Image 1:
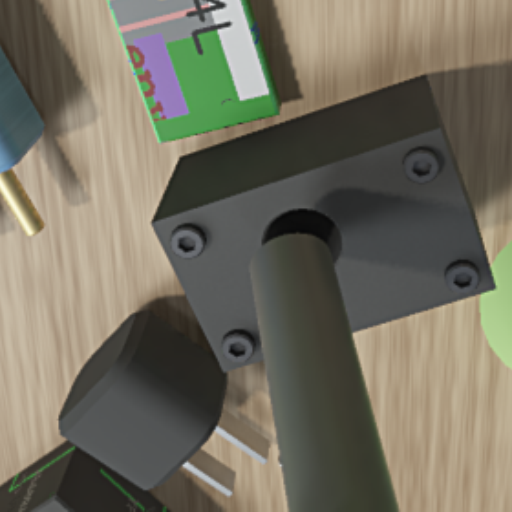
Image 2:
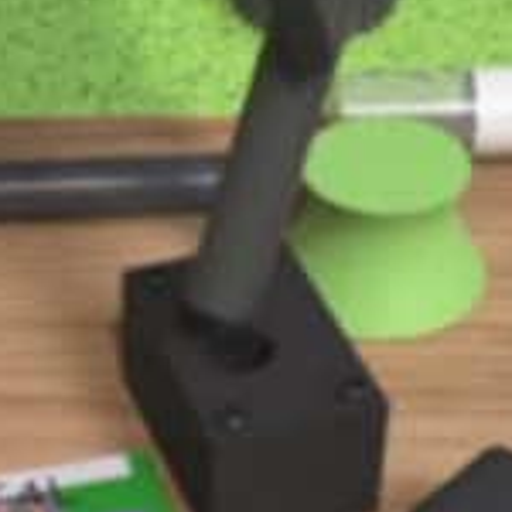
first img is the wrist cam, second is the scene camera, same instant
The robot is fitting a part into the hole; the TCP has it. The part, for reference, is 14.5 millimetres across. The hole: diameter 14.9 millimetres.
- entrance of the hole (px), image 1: x=303, y=244
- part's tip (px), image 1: x=290, y=263
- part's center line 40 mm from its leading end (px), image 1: x=336, y=476
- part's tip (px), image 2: x=220, y=302
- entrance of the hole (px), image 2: x=237, y=347
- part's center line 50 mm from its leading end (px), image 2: x=298, y=58
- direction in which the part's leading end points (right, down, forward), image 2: [-0.23, 0.79, 0.56]
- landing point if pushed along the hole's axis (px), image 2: x=218, y=352
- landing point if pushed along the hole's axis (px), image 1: x=295, y=227
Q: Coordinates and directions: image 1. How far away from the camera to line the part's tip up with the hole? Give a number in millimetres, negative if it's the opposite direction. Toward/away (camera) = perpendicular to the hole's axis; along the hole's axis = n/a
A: +3.5
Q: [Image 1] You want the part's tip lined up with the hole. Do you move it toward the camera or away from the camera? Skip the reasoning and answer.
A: away
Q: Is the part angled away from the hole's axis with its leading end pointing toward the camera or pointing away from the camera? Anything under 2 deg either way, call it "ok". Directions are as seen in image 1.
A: toward
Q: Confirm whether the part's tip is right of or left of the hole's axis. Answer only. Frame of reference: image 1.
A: left
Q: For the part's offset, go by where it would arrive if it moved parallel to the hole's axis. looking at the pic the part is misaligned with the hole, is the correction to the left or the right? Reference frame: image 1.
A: to the right
